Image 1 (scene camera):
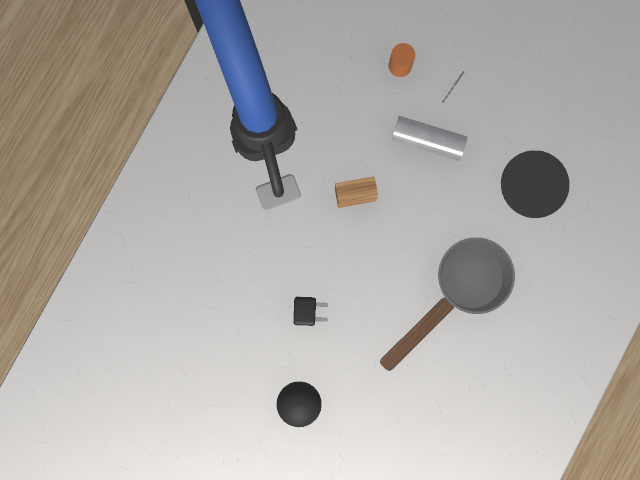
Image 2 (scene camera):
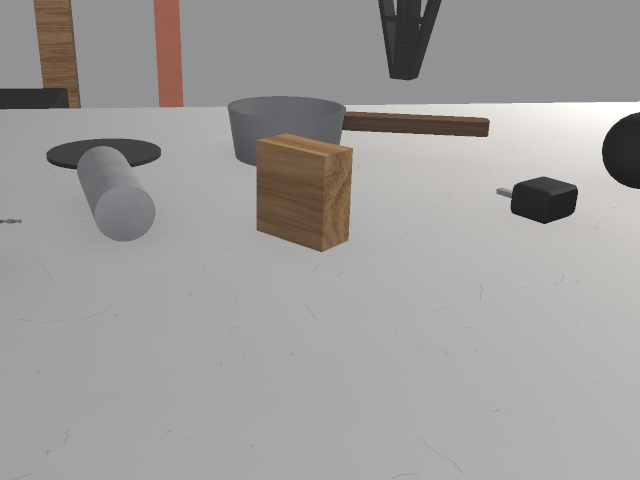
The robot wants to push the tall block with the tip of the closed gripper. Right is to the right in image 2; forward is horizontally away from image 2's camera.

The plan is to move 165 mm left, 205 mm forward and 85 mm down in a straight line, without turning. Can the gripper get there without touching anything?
Yes.
